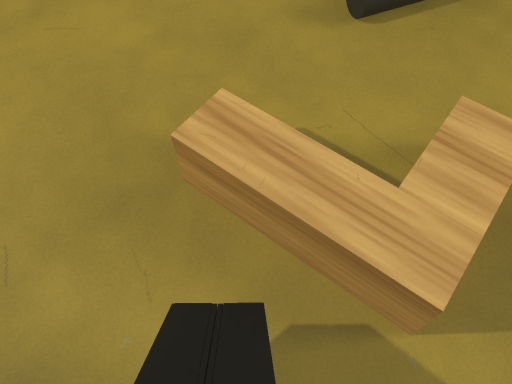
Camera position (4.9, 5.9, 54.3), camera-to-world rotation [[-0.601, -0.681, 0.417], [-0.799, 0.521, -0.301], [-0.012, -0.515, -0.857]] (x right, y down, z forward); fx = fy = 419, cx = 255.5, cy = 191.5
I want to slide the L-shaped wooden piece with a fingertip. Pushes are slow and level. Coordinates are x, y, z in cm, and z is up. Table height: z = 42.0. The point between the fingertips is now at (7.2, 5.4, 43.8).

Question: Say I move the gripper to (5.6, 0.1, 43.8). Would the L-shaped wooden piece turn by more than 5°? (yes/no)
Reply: yes

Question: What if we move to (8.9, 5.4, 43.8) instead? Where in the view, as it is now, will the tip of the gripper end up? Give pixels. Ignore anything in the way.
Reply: (182, 286)

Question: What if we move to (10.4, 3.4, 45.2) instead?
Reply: (207, 178)
